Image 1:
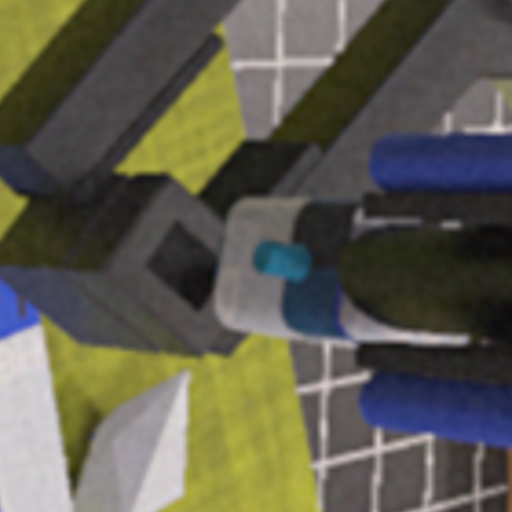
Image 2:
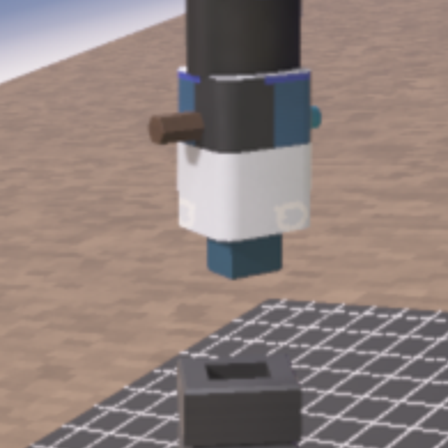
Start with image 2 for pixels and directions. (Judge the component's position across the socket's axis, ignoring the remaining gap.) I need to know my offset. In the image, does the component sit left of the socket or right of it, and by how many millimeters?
Right of it, 0.8 mm

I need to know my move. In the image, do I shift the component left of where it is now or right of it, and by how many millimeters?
Left of it, 0.8 mm

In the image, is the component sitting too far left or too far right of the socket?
Right
